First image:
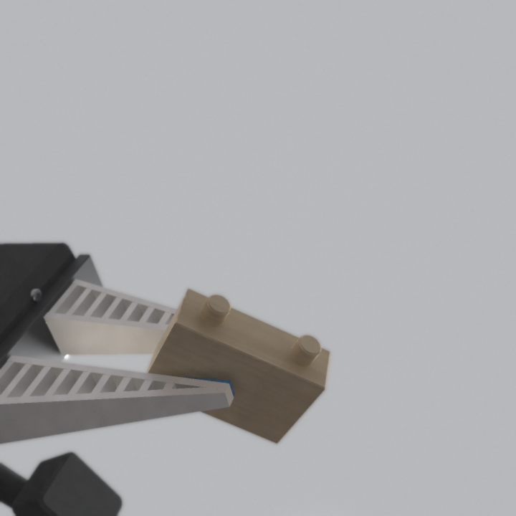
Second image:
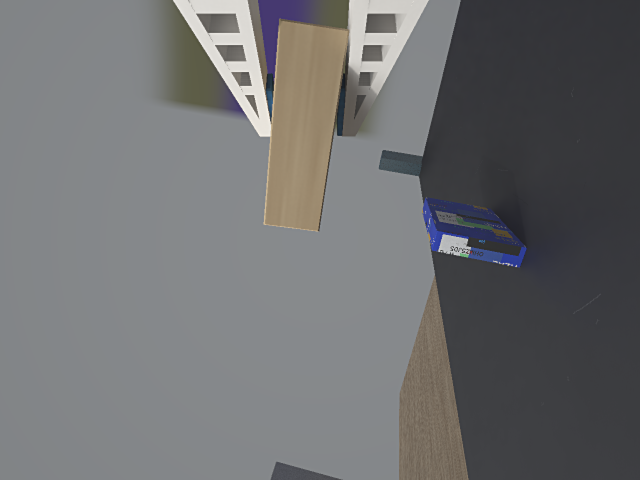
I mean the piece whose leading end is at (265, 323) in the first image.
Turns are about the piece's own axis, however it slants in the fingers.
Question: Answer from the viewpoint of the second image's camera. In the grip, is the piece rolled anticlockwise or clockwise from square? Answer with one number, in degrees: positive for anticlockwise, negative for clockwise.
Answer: -8
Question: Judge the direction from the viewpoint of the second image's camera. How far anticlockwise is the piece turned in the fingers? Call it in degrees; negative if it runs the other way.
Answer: -8
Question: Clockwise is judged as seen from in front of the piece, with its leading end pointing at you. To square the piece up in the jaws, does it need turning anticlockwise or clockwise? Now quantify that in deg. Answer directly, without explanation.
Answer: clockwise, 8°
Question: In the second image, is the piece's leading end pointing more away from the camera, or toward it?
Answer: away
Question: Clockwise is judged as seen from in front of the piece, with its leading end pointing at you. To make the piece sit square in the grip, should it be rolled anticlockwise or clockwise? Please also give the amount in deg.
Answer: clockwise, 8°
